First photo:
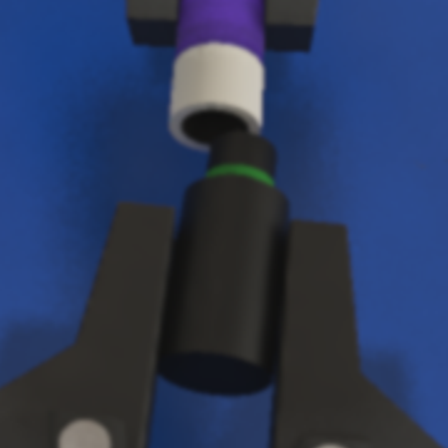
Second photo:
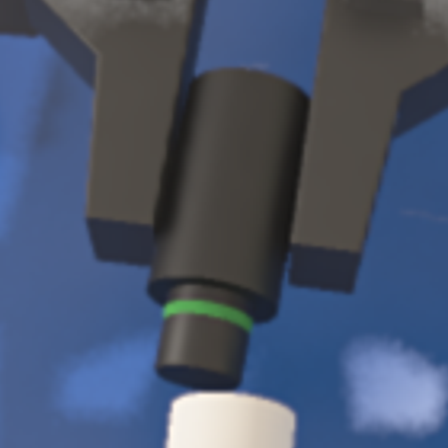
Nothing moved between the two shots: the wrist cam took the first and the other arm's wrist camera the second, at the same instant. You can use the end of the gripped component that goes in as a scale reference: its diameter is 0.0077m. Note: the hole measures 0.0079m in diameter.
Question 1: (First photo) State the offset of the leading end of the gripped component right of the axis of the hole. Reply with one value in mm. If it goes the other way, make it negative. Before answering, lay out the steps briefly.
Leading end at [243, 149], hole at [214, 128]
Gap along the axis ≈ 2.7 mm
Pushed straight in, it lands at [244, 129]
Its miss has a component of 30.0 px right
Scale that way ≈ 8.85 px/mm
Offset = 30.0 / 8.85 = 3.4 mm
Final answer: 3.4
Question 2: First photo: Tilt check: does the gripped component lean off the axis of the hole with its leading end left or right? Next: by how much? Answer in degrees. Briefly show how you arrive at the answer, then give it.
Leading end at [243, 149]
20 mm back along its center line: [222, 311]
If it were straight, that would be at [236, 314]
The difference has a component of 14.6 px left
At about 9.81 px/mm, that's 14.6 / 9.81 = 1.5 mm
Its rear end leans asin(1.5 / 20) = 4° that way, so its leading end points right
Final answer: 4° right
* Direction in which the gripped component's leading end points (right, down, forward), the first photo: [0.11, -0.76, 0.64]
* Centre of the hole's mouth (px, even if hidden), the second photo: [233, 412]
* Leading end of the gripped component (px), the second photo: [197, 378]
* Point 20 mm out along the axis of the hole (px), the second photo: [255, 199]
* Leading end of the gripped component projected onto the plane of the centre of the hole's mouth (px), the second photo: [193, 408]
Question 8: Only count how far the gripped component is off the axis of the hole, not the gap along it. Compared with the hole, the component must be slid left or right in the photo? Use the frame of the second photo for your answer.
Right
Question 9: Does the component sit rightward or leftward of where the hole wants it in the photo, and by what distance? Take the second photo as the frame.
Leftward, 3.4 mm
